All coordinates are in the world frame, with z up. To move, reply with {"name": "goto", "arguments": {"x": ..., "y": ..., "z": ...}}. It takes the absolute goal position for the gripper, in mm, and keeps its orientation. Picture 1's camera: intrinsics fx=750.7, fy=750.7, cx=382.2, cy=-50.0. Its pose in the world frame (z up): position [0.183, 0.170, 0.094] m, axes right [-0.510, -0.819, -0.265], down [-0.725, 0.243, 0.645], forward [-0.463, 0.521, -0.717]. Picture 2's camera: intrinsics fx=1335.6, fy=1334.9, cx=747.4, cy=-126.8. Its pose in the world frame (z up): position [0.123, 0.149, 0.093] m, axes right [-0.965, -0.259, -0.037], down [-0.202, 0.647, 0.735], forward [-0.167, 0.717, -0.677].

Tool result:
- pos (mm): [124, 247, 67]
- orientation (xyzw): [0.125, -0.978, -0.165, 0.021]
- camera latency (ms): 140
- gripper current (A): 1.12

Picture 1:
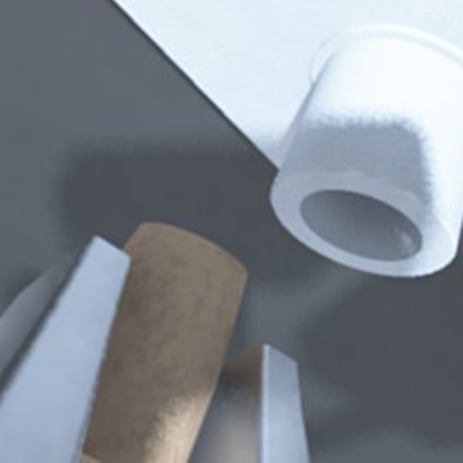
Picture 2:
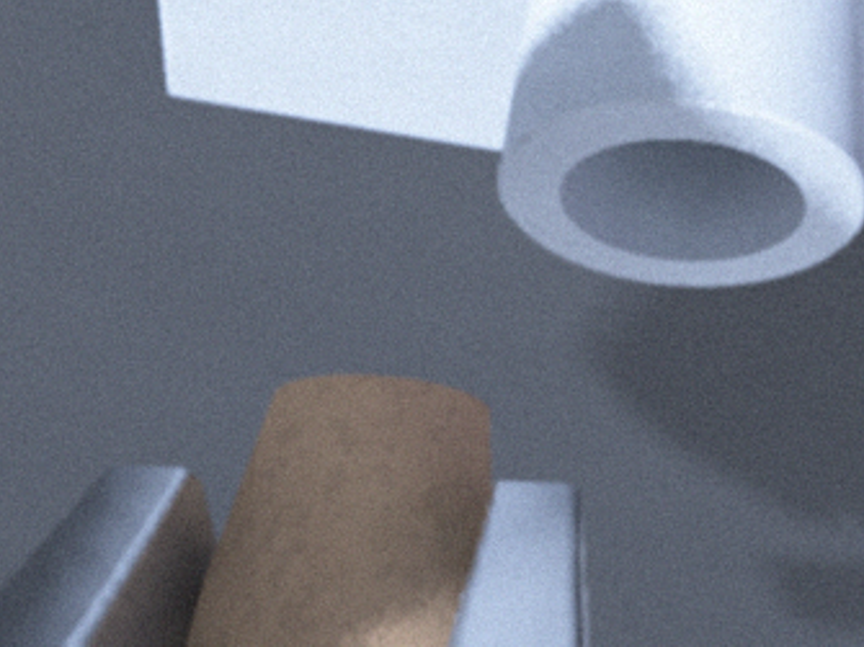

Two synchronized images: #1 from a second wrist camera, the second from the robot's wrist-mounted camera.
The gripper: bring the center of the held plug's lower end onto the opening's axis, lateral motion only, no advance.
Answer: {"name": "goto", "arguments": {"x": 105, "y": 238, "z": 67}}
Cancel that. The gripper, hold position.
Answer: {"name": "goto", "arguments": {"x": 124, "y": 247, "z": 67}}
